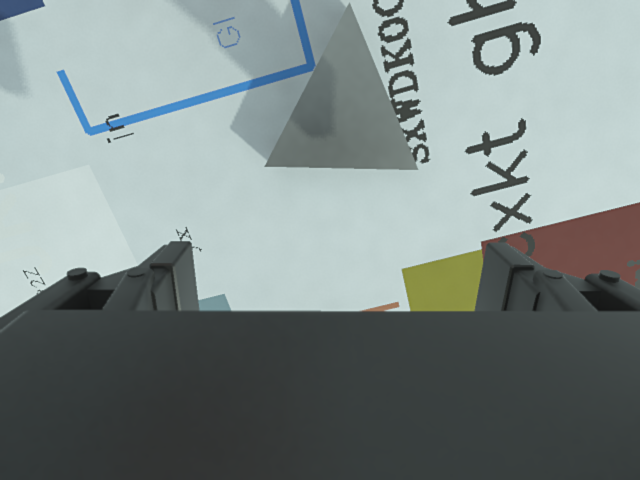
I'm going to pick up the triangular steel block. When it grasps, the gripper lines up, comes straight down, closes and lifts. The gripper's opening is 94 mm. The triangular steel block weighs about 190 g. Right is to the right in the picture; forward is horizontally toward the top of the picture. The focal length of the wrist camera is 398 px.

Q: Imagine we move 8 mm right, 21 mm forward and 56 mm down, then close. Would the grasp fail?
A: No
